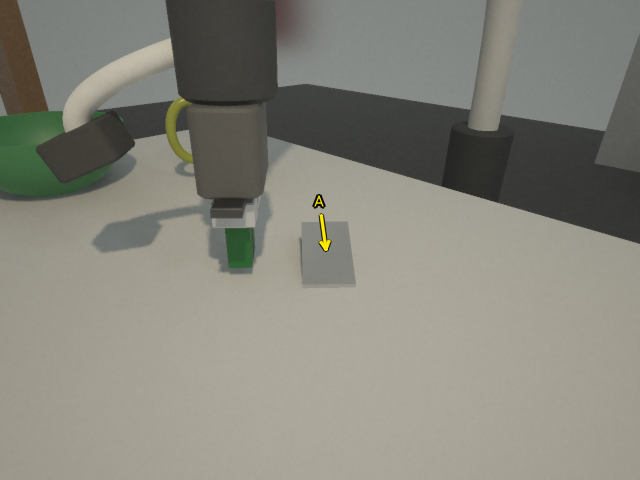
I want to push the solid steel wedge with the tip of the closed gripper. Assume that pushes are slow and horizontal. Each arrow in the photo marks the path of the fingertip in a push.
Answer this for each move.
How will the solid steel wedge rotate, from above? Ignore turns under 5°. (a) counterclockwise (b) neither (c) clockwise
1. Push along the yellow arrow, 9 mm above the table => b
